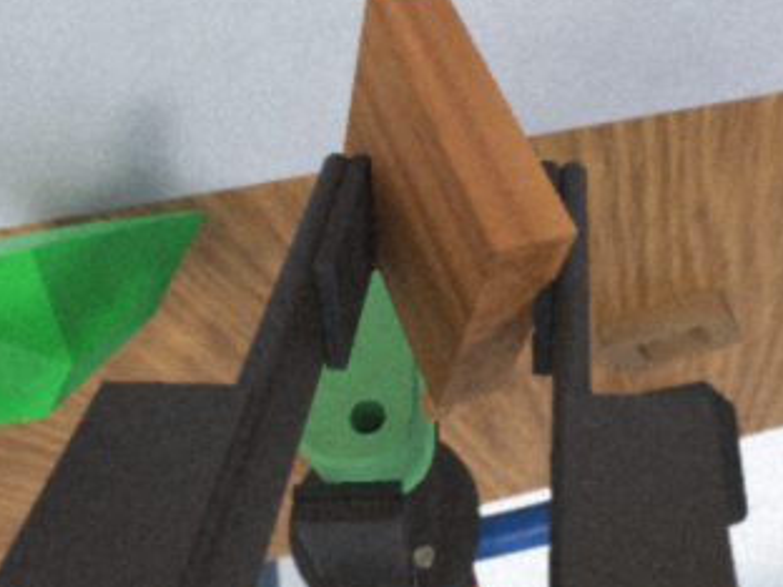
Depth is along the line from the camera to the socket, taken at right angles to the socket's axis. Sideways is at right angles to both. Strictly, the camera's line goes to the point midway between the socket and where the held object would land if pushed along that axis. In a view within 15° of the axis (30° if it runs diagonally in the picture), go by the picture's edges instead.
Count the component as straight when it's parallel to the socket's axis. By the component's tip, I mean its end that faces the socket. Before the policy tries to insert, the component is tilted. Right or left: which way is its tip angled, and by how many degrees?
Left, 17 degrees

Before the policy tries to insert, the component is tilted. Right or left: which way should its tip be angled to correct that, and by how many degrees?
Right, 17 degrees

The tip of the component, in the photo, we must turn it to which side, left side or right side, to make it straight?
right

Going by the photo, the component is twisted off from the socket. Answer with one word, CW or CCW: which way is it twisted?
CCW

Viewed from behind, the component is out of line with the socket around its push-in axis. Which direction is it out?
Counterclockwise

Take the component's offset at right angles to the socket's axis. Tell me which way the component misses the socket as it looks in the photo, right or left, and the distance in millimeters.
Right, 4.6 millimeters

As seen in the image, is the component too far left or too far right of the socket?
Too far right

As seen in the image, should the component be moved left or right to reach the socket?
Left

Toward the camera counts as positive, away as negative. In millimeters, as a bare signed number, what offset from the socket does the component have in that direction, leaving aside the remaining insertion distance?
4.2

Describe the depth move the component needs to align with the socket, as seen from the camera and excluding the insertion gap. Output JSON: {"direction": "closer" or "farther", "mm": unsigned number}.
{"direction": "farther", "mm": 4.2}

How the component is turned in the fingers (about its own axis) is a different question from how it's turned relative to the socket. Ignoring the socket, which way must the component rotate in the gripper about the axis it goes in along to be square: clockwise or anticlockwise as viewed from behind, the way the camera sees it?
clockwise

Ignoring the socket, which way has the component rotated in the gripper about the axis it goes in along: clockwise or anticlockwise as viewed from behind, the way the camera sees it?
anticlockwise
